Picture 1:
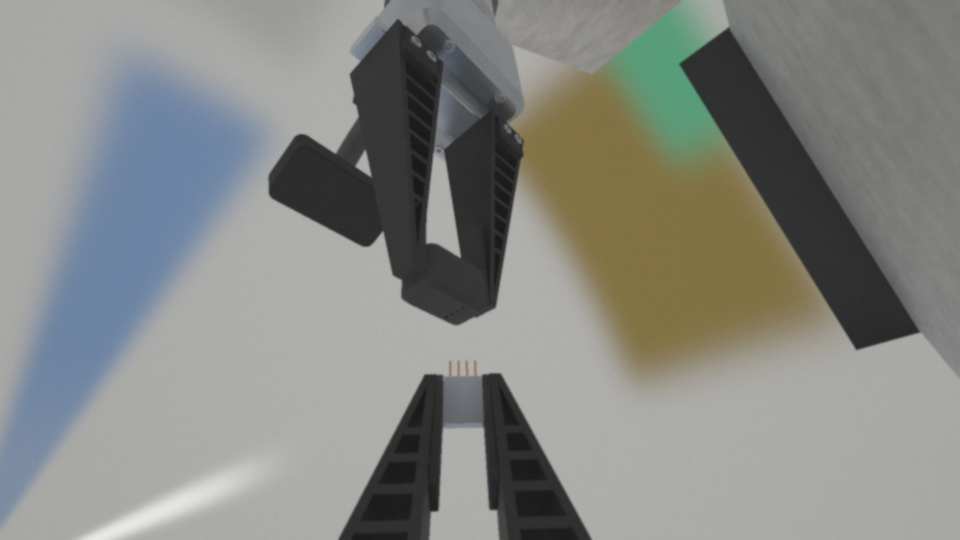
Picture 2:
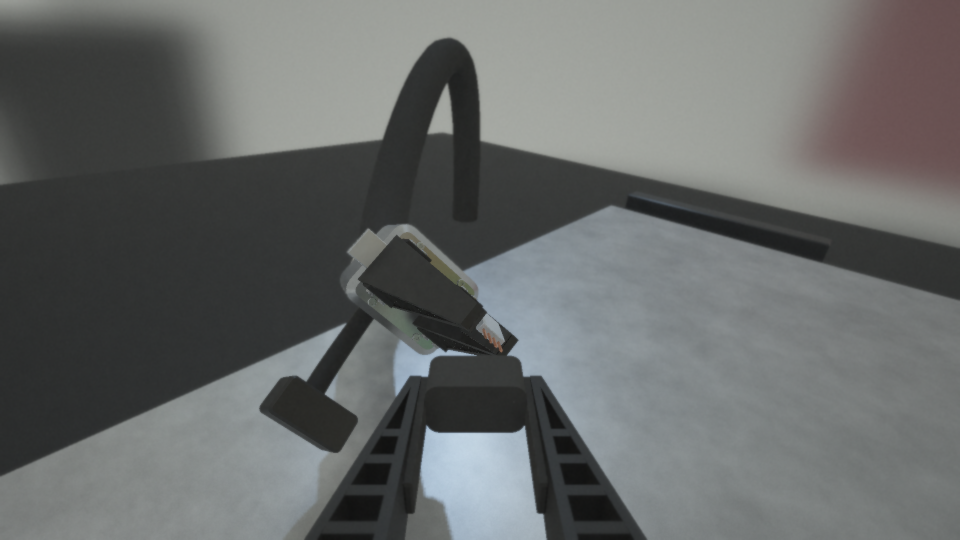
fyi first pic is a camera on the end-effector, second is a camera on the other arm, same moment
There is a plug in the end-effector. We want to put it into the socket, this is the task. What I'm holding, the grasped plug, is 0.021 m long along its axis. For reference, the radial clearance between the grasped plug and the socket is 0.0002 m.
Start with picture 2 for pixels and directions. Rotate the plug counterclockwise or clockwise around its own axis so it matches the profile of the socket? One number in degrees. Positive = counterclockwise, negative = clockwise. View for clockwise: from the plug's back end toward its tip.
+44
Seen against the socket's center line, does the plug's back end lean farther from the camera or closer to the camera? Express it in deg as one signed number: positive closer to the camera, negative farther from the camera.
-4
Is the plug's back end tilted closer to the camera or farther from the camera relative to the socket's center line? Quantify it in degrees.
farther, 4°
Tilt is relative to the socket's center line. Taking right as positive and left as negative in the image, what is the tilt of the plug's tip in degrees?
7°
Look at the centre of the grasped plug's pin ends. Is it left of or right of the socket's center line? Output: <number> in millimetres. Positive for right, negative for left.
+1.5
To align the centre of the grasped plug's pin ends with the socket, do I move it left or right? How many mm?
left, 1.5 mm
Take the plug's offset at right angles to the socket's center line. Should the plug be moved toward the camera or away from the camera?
toward the camera
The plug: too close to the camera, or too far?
Too far
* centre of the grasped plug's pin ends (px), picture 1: (462, 361)
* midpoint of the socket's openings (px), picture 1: (454, 312)
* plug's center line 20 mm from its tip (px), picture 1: (463, 423)
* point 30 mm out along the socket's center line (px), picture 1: (457, 401)
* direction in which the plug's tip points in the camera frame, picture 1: [-0.03, -0.71, 0.70]
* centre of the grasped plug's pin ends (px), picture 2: (493, 344)
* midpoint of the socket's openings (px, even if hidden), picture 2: (490, 373)
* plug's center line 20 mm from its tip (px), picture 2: (485, 318)
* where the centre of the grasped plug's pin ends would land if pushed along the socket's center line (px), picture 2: (495, 376)
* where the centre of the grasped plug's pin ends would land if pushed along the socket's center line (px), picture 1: (460, 313)
